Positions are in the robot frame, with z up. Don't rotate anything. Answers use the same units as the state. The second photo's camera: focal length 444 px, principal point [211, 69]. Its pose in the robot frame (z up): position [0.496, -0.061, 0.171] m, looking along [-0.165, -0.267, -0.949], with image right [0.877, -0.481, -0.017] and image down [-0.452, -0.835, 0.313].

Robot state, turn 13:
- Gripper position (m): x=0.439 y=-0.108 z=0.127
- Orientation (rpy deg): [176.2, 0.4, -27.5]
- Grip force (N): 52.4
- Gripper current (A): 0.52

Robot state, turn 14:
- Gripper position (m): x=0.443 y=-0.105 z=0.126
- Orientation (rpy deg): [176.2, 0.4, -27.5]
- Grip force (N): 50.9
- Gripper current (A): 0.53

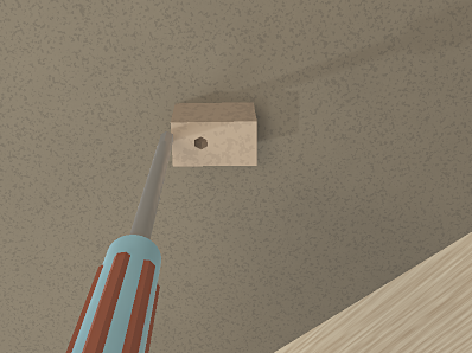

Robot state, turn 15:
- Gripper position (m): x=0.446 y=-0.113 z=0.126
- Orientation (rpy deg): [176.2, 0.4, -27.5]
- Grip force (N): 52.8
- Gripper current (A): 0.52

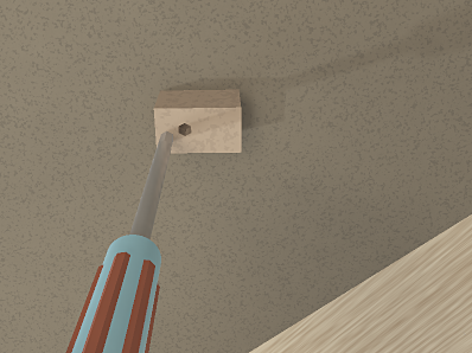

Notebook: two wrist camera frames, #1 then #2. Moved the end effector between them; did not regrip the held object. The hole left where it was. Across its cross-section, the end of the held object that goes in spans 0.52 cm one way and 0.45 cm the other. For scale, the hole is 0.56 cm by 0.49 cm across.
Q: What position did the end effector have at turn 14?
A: x=0.443 y=-0.105 z=0.126
